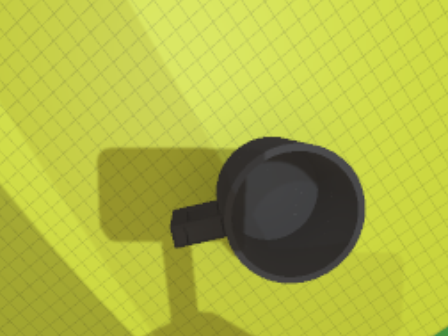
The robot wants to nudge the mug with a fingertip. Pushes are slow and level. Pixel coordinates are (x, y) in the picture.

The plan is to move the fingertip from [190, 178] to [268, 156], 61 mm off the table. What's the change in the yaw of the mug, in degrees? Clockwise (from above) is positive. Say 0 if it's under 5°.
37
